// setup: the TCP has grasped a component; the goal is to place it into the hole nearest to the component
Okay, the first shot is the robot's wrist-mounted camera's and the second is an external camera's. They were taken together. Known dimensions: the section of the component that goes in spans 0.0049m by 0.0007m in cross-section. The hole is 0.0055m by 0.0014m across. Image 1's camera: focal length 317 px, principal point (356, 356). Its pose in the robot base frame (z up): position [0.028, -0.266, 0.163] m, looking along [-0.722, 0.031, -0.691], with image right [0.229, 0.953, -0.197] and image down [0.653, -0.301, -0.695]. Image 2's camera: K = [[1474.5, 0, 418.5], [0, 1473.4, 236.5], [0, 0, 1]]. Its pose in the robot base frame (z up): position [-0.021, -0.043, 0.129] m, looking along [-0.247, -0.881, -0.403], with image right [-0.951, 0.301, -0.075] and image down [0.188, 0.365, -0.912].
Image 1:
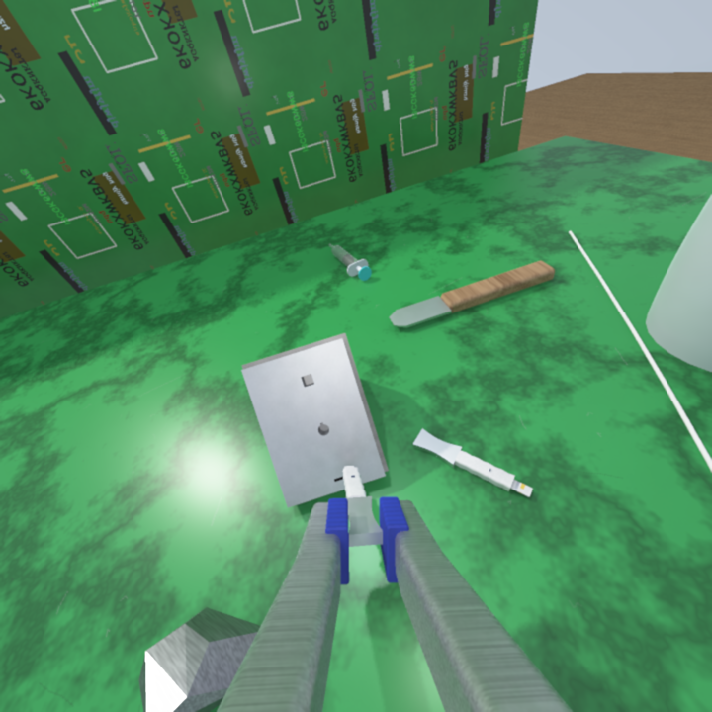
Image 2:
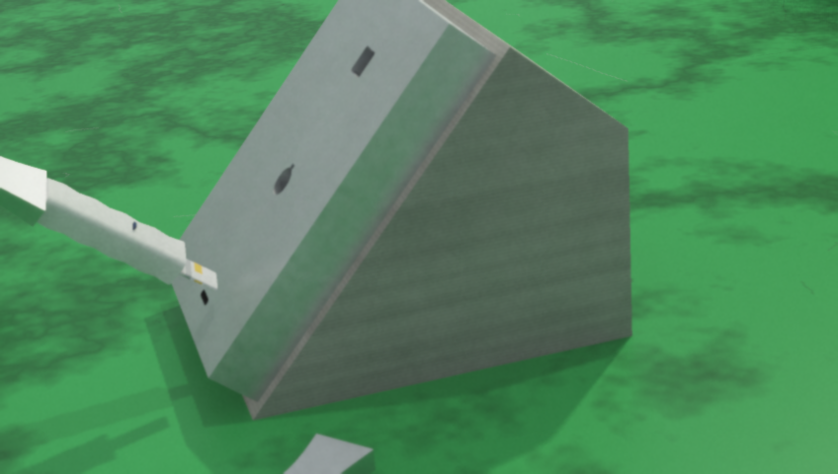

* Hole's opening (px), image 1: (339, 478)
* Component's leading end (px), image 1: (349, 466)
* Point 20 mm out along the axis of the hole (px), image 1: (339, 498)
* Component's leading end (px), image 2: (215, 282)
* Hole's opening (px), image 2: (204, 297)
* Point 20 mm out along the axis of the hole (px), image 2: (109, 248)
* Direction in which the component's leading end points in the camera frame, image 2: [0.76, 0.41, 0.50]
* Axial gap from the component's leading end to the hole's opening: 2.4 mm
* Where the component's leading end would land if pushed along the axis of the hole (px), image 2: (227, 288)
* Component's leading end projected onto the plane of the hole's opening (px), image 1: (349, 464)

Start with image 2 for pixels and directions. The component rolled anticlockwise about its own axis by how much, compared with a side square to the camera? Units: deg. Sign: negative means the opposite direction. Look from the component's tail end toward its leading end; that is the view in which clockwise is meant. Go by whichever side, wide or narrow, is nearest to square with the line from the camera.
-33

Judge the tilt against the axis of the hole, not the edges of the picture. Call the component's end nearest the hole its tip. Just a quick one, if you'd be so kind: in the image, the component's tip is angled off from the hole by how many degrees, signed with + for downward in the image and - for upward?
-2°

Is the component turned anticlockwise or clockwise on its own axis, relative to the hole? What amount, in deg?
Clockwise, 17°

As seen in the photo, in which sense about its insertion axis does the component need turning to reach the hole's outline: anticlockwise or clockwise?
anticlockwise

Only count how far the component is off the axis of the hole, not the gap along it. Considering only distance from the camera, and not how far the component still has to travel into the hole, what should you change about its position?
Move it farther from the camera

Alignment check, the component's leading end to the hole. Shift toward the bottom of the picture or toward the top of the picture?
Down

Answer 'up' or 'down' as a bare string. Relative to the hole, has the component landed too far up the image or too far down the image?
up

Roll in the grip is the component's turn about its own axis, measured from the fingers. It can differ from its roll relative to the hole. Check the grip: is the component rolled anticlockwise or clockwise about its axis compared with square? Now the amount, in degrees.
0°

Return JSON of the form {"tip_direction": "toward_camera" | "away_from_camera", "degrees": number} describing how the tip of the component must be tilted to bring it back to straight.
{"tip_direction": "toward_camera", "degrees": 3}
